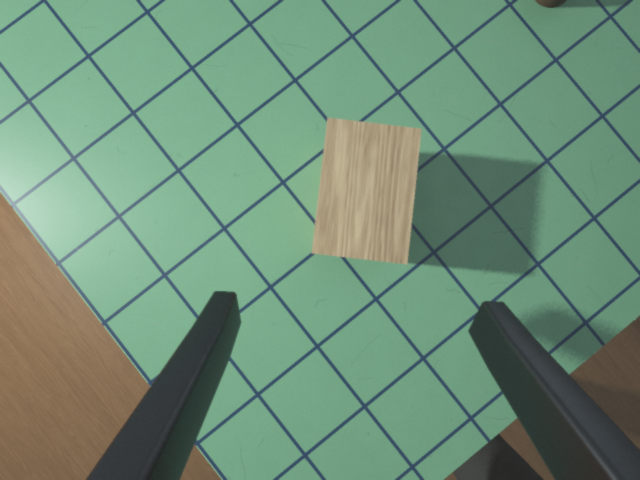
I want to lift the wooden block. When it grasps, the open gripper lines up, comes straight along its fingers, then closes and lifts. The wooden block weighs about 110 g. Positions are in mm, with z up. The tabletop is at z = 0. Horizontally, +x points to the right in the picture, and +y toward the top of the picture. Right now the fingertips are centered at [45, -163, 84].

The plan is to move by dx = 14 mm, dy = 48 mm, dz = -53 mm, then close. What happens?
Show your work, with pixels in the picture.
Open fingertips: [287, 208] and [446, 215]
Their height above the table: 31 mm
Way in: clear.
The fingers overlap it by 25 mm from their tips.
Width at the pads: 52 mm
Once gripped, the pads press on it head-on.
Weight: about 110 g
Center of mass: [360, 198]
The pads can hold that.
Answer: It's held firmly, and lifts cleanly.
